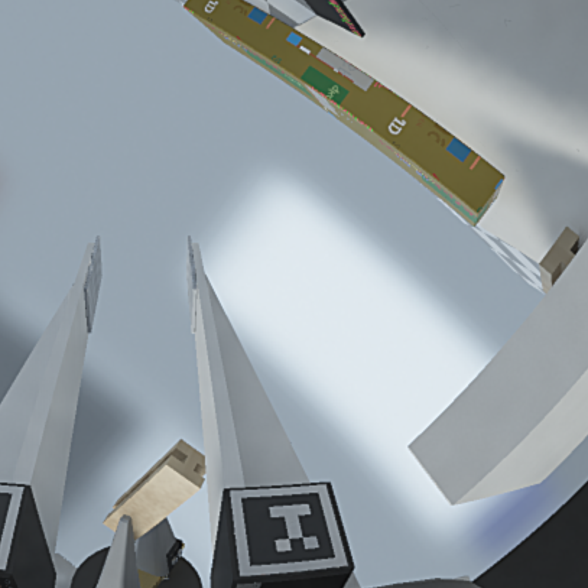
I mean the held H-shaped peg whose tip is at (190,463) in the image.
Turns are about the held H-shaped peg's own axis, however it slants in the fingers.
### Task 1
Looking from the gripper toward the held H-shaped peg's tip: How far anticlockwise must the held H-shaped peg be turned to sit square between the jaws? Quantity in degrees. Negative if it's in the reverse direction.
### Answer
+8.0
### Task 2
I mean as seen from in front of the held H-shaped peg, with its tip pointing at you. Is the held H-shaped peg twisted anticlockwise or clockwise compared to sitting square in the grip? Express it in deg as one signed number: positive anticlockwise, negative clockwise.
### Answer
+8.0
